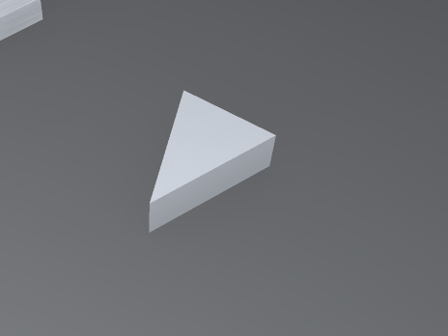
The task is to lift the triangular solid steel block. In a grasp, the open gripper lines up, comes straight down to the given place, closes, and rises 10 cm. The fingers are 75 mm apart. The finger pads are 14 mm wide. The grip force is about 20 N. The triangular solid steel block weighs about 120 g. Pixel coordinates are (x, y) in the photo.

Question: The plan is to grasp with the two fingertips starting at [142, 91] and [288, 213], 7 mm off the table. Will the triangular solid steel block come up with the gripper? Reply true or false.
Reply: true
